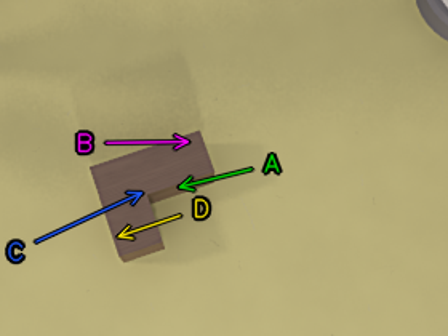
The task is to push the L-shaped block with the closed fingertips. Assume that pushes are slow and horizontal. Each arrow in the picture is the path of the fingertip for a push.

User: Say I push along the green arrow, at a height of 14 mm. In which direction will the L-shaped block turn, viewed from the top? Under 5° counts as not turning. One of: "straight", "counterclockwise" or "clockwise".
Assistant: straight
